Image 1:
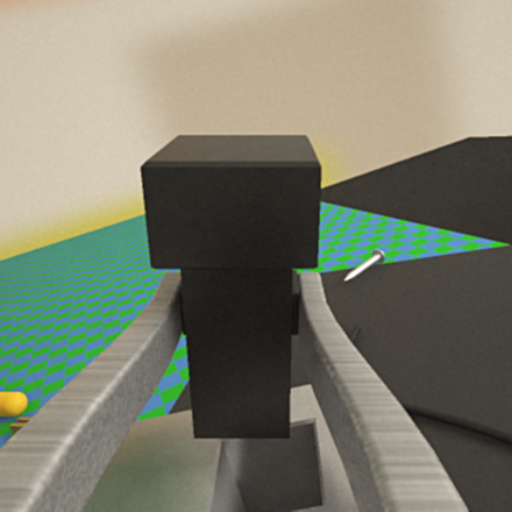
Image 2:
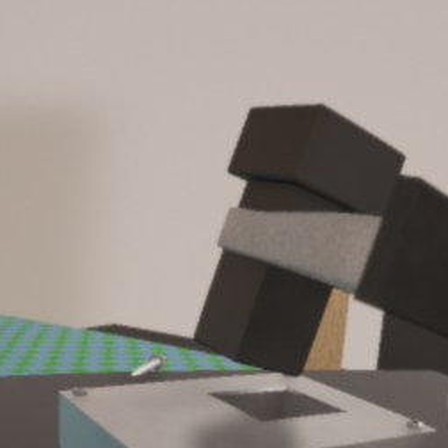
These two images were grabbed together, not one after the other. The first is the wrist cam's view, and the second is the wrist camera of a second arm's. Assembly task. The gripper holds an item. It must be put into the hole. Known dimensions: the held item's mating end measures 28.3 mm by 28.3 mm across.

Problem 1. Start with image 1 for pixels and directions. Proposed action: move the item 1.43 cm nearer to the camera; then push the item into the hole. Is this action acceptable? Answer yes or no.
No. Swing the item's rear end 13 deg to the left and 8 deg further from the camera, pivoting on its lower end. Then make that move, and push it straight in.

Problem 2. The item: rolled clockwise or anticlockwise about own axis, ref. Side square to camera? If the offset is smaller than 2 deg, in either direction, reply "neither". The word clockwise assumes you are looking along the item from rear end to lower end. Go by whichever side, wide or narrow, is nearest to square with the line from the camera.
Clockwise

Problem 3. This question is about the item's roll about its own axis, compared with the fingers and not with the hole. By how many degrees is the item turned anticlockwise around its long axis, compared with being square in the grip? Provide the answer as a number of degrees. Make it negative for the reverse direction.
0
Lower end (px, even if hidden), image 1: (244, 407)
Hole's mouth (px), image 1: (265, 466)
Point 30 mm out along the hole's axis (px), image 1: (238, 383)
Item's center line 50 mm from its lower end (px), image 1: (240, 268)
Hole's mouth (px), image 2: (275, 402)
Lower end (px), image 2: (245, 359)
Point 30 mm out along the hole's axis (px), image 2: (284, 312)
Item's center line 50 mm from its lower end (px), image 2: (294, 220)
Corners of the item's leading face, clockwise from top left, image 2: (196, 341), (254, 355), (295, 377), (234, 362)
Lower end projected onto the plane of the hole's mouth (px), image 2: (242, 392)
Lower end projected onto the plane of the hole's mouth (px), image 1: (254, 436)
